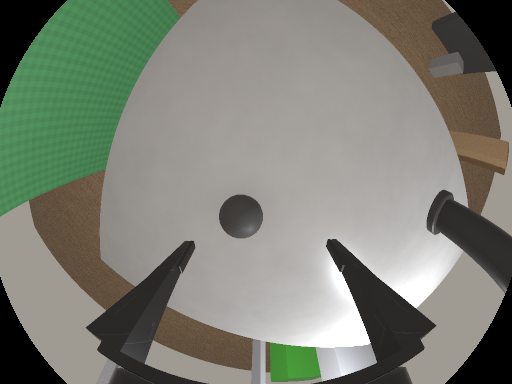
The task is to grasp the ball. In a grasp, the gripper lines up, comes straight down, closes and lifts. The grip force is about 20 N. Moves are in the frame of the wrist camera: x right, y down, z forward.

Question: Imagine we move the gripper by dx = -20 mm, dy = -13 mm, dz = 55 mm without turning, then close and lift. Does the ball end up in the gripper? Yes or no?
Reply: Yes

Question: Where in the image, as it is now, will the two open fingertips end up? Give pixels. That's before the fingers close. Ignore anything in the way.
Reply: (194, 216) and (287, 216)

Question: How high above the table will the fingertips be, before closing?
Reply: 23 mm

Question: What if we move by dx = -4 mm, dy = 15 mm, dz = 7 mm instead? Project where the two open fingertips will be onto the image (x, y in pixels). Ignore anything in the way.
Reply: (194, 258) and (316, 258)

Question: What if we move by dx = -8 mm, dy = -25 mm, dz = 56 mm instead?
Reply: (205, 205) and (298, 204)

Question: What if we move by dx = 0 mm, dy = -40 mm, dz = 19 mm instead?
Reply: (201, 190) and (319, 189)

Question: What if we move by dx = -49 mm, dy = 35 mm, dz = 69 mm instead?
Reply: (179, 251) and (258, 255)

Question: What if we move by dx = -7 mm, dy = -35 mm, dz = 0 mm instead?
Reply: (183, 197) and (319, 196)

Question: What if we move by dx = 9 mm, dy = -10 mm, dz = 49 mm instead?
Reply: (220, 221) and (316, 219)

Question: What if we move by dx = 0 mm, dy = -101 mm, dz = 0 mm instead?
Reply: (197, 112) and (322, 110)

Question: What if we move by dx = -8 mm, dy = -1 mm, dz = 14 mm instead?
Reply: (192, 238) and (311, 238)
